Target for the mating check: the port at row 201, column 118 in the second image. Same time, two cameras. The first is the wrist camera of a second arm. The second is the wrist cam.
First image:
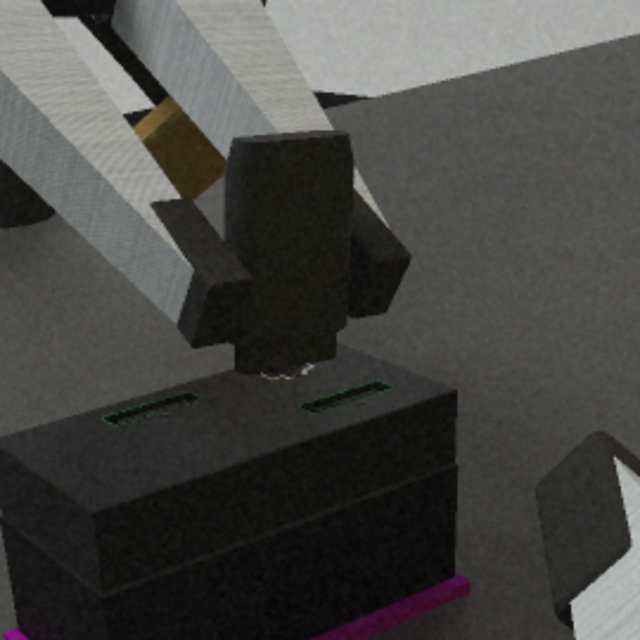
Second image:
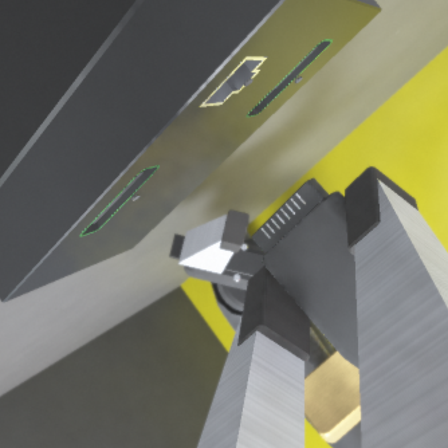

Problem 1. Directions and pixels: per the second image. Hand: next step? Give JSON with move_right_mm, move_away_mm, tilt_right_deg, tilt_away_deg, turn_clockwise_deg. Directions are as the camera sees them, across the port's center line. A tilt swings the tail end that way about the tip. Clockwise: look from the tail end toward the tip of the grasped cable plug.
{"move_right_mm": -30.7, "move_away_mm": -29.4, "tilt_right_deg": -4, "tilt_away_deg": 3, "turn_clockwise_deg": 0}
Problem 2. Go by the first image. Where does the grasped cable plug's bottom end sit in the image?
[285, 364]
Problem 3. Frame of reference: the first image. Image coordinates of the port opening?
[153, 408]
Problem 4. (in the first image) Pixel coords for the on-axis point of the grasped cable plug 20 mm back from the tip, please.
[288, 270]
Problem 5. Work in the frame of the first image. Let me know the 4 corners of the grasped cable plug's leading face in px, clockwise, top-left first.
[232, 370], [322, 352], [337, 358], [247, 377]
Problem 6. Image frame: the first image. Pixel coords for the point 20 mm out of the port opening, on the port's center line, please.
[145, 327]
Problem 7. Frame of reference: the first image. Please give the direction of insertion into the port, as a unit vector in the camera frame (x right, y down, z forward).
[0.05, 0.86, 0.50]
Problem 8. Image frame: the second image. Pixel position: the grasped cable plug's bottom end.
[281, 207]
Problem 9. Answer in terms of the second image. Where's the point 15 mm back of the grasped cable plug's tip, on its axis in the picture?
[318, 250]
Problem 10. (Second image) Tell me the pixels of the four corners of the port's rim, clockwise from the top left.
[142, 170], [159, 165], [97, 229], [79, 236]
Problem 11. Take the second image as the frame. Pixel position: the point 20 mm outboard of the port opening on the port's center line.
[171, 275]
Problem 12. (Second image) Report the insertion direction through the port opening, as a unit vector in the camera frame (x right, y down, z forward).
[-0.60, -0.79, 0.12]
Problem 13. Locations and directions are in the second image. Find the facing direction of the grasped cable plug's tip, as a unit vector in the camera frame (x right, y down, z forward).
[-0.65, -0.75, 0.17]
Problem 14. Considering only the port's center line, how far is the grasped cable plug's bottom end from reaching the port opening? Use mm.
19.7 mm
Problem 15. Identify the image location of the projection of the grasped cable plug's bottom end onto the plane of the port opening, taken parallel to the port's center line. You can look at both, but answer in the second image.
[238, 150]
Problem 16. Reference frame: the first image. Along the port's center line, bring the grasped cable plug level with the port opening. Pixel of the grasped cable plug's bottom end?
[289, 449]
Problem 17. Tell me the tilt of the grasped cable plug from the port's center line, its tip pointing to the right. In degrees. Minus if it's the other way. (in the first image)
-4
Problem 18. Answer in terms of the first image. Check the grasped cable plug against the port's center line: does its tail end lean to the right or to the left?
right
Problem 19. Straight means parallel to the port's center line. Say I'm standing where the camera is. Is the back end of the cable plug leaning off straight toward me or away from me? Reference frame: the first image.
Away
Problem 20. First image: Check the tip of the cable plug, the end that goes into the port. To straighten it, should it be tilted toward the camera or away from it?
Away from it
